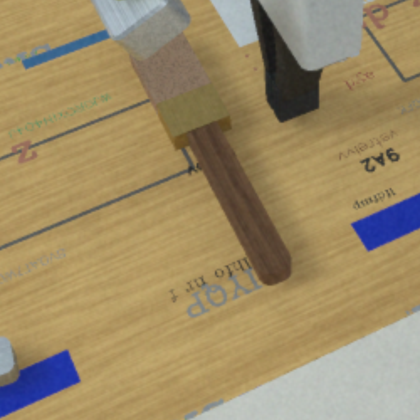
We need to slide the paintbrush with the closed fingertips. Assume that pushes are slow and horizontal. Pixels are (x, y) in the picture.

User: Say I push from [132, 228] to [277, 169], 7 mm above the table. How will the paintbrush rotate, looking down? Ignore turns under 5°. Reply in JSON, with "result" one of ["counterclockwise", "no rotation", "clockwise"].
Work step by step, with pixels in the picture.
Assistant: In the picture, it goes mostly right.
The center of mass is at [205, 137].
The push's line passes below the center of mass.
Pushing right, below the center of mass, turns it counterclockwise.
Answer: {"result": "counterclockwise"}
